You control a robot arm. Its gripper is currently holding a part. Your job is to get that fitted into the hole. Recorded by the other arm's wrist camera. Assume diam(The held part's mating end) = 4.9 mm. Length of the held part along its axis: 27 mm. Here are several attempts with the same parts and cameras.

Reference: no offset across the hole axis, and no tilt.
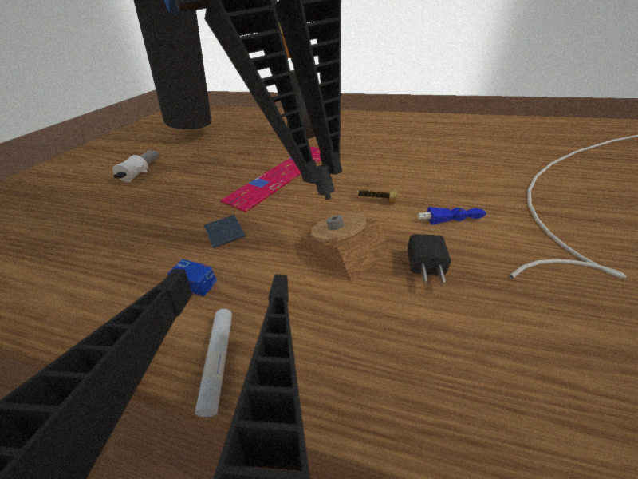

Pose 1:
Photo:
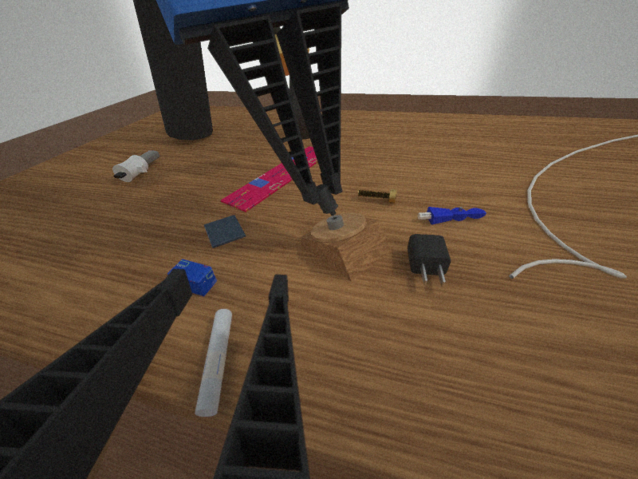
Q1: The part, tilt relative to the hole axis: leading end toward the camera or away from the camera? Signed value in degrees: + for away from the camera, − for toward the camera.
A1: 5.6
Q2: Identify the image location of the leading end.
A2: (333, 214)

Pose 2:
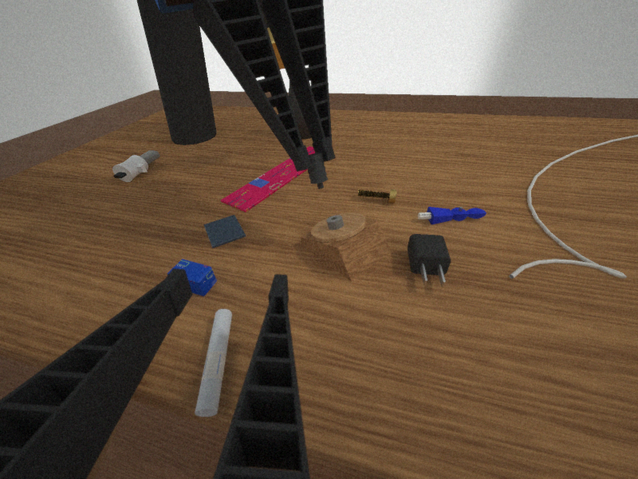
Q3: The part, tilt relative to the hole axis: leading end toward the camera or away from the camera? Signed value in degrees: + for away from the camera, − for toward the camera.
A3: -1.4
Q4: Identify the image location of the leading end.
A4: (320, 188)

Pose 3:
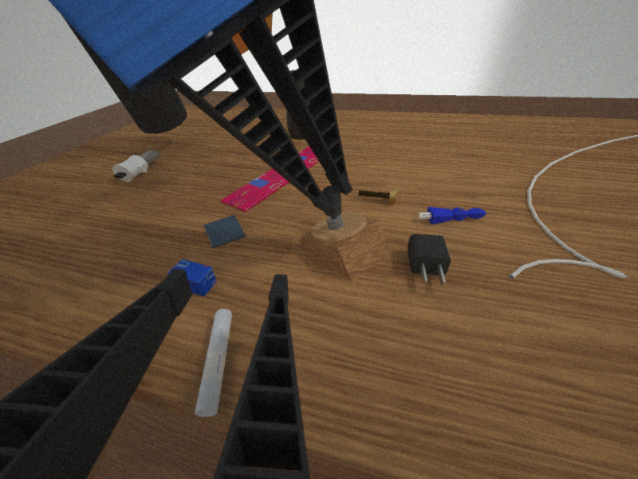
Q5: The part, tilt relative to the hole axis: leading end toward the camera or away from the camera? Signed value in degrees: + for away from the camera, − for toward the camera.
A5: 17.5
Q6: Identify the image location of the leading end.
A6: (333, 217)

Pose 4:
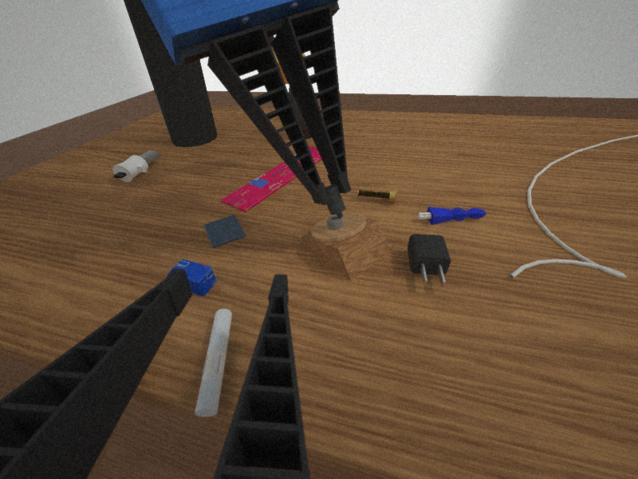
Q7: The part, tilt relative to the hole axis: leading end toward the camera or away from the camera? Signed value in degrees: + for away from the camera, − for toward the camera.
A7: -1.8
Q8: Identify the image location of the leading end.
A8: (340, 216)

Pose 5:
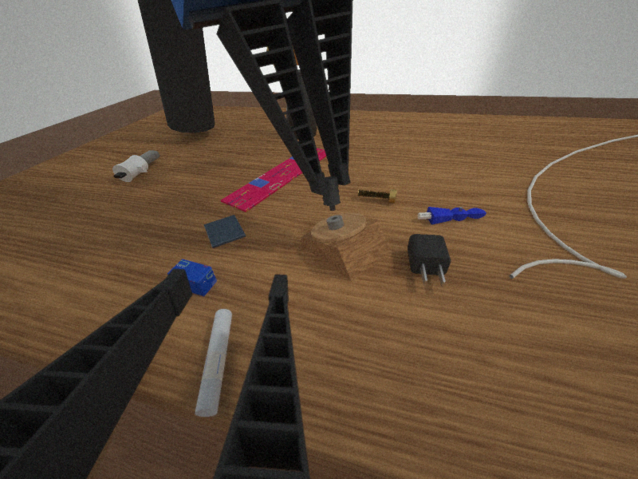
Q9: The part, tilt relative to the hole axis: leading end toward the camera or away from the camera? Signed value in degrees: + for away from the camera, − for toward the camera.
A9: -3.6
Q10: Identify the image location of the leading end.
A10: (332, 210)

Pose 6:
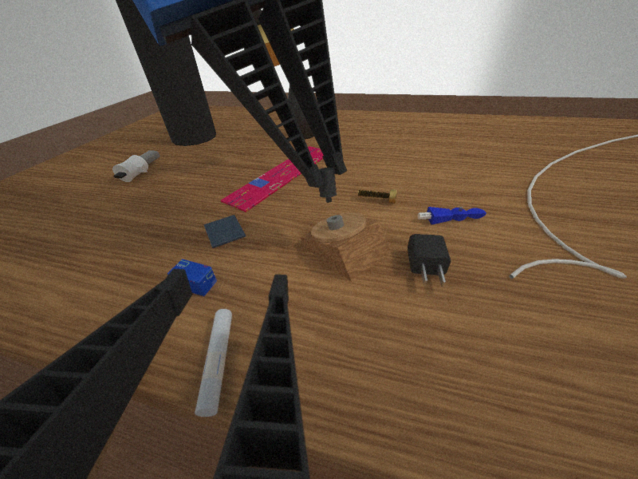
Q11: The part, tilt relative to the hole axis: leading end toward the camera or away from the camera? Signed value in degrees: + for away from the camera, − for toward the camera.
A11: -0.1
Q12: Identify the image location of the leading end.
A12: (328, 201)
